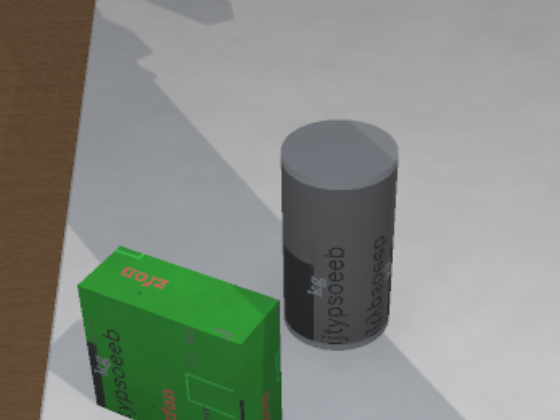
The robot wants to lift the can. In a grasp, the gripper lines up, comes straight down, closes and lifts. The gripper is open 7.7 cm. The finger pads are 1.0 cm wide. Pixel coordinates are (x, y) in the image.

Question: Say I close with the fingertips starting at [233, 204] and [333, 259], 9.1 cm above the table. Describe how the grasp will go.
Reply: The fingers miss it, and close on air.
